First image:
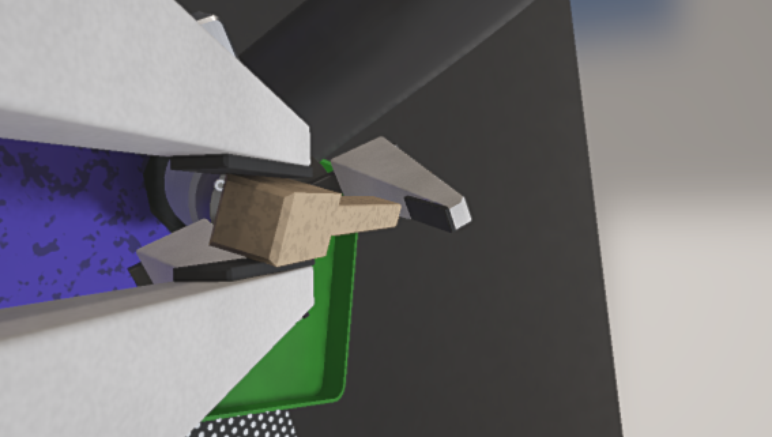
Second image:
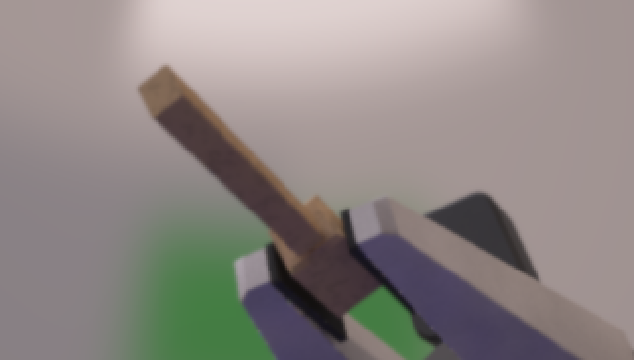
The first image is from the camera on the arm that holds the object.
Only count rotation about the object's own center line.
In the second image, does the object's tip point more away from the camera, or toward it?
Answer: toward
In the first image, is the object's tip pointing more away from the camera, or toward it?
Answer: away
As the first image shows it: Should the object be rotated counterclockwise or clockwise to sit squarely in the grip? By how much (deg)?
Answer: counterclockwise, 17°
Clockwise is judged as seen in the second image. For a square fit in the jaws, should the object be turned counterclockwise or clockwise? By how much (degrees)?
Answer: clockwise, 17°
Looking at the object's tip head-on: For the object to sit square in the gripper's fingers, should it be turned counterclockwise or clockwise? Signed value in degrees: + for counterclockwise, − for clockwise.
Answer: -17
